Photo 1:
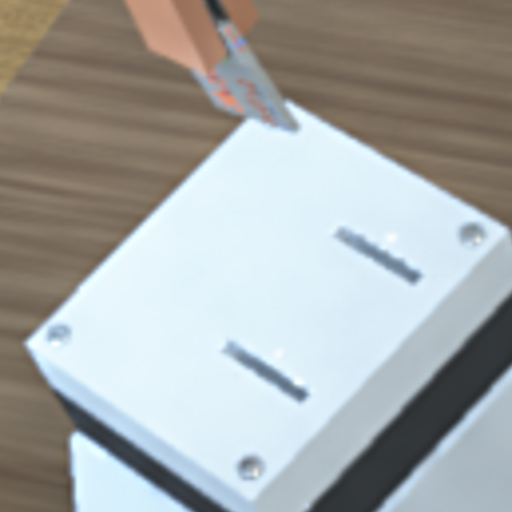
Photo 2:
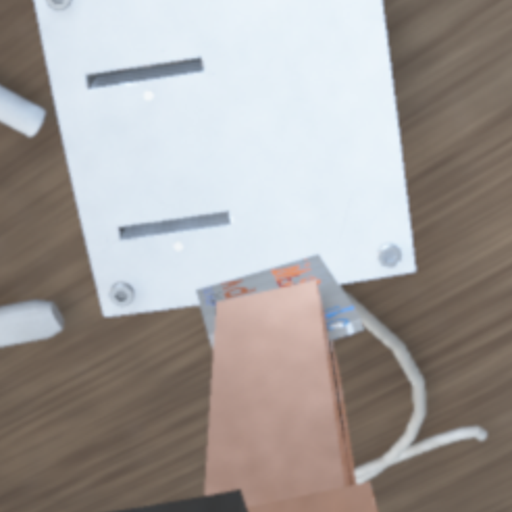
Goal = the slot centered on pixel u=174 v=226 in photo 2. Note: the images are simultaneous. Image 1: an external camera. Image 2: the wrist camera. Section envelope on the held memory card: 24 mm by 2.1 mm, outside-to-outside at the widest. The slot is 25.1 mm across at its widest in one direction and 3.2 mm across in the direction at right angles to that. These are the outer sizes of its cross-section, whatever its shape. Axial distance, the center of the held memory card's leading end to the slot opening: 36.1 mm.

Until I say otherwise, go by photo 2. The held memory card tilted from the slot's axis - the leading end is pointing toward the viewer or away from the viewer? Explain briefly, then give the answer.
Leading end at (258, 276)
10 mm back along its center line: (267, 296)
If it were straight, that would be at (259, 300)
The difference has a component of 4.4 px toward the viewer
At about 5.01 px/mm, that's 4.4 / 5.01 = 0.9 mm
Its rear end leans asin(0.9 / 10) = 5° that way, so its leading end points away from the viewer
Answer: away

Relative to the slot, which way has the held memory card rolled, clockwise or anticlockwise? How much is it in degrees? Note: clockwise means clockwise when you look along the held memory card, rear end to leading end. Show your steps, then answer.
Across its leading end, its midline runs from (196, 294) to (319, 258)
Matched to the slot, that would run from (195, 289) to (320, 262)
So it's rolled about 5° anticlockwise
Answer: anticlockwise, 5°

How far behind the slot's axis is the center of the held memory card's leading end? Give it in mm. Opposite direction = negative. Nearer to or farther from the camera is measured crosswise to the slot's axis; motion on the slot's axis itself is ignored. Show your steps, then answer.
Photo 2: leading end at (258, 276), slot at (174, 226)
Photo 1: leading end at (259, 117), slot at (376, 253)
Let g be the gap along the axis, d the offset away from photo 2's camera, and s the offset to the right in photo 2
s ≈ 17.8 mm
In photo 2 it looks 6.4 mm out along the axis: 0.39 g + 0.92 d - 0.09 s = 6.4
In photo 1 it looks 35.5 mm out along the axis: 0.65 g + 0.17 d + 0.74 s = 35.5
Solving: g = 36.1 mm, d = -6.6 mm
Answer: -6.6
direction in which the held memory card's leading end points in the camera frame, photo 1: [0.44, 0.60, 0.67]
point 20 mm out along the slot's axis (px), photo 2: (167, 263)
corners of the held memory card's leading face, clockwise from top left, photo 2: (195, 289), (318, 253), (320, 263), (198, 299)
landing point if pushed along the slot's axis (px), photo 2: (257, 206)
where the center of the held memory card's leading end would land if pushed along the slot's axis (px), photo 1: (309, 222)

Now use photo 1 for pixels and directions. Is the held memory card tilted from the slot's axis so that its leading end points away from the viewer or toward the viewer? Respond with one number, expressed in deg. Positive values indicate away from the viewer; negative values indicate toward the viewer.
-7
